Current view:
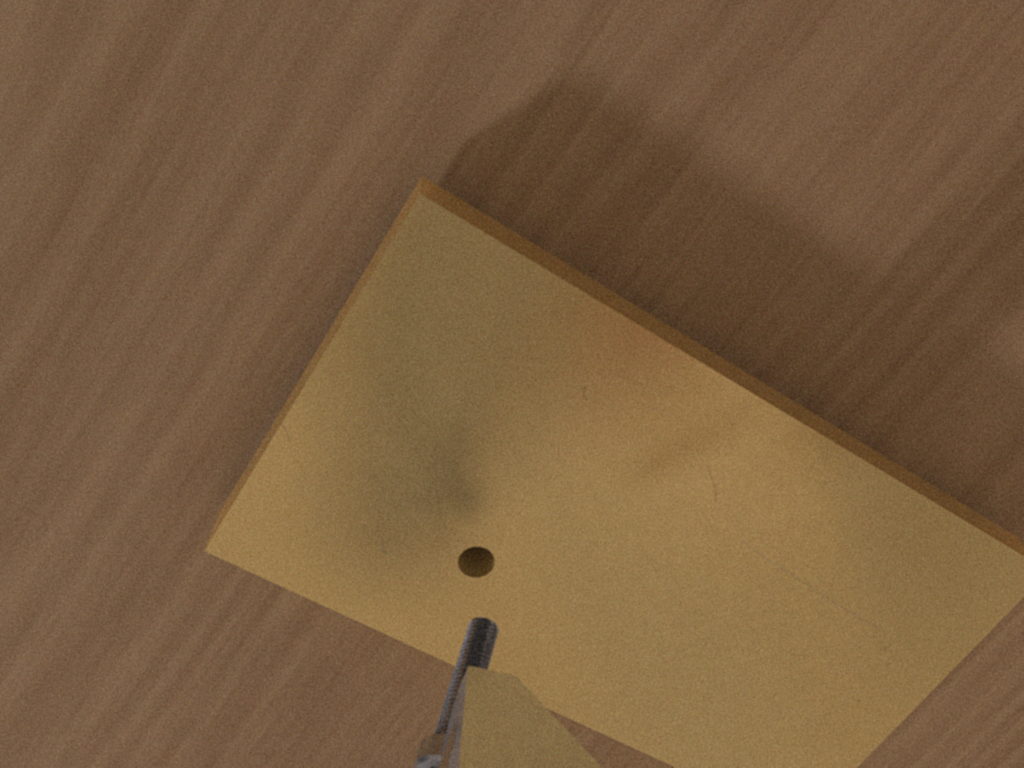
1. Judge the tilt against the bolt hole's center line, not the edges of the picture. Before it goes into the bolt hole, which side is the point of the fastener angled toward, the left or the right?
It's angled toward the right.
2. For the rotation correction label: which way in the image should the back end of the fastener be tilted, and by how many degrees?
Right, 15°
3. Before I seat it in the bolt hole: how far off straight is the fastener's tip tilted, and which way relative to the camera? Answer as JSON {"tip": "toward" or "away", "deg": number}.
{"tip": "toward", "deg": 8}
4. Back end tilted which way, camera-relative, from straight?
Away from the camera.
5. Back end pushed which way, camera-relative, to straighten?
Toward the camera.
